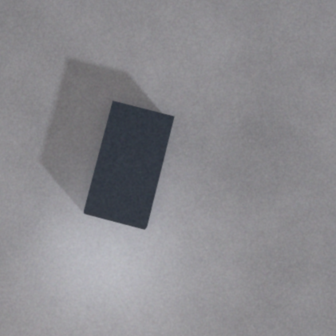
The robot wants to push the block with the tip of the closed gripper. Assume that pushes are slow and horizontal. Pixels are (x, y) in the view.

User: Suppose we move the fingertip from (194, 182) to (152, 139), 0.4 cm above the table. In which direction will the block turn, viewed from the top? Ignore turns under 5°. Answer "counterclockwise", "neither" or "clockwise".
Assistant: counterclockwise
